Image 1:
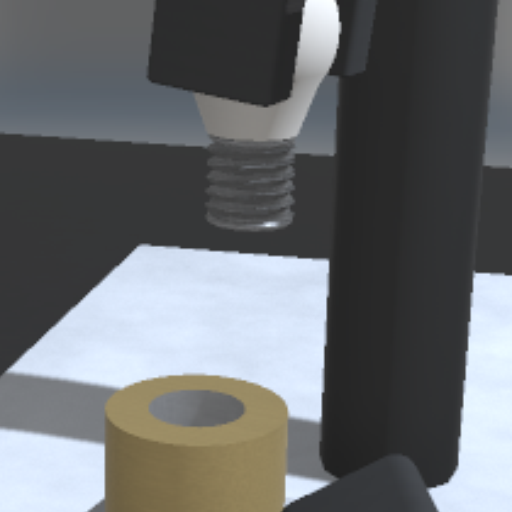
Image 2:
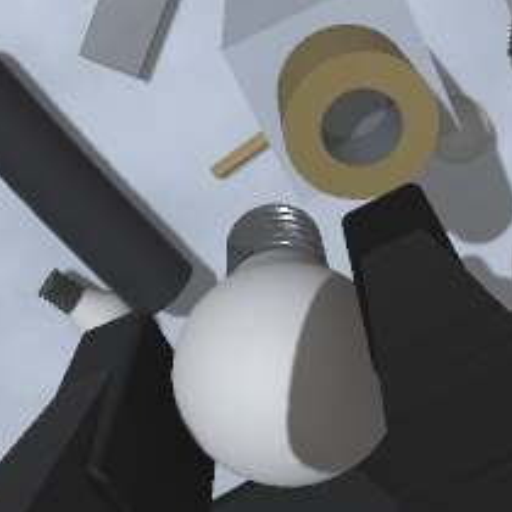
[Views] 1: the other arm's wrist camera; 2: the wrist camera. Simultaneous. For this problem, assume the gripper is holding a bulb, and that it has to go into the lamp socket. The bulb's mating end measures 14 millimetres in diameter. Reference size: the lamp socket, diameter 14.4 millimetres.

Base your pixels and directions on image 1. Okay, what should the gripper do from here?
Move the bulb 7.2 mm to the left and 16.8 mm toward the viewer. Then slide it straight in.
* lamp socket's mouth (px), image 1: (197, 407)
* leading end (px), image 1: (249, 220)
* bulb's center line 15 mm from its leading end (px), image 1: (252, 125)
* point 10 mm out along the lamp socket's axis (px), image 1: (198, 344)
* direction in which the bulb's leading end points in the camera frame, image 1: [-0.03, 0.96, 0.26]
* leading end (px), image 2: (274, 244)
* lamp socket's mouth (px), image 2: (362, 128)
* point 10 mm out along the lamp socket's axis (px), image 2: (371, 150)
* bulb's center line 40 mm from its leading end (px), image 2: (294, 436)
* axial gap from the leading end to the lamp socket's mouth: 24.6 mm
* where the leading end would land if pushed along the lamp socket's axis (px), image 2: (267, 175)
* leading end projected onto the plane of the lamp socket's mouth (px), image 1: (244, 368)
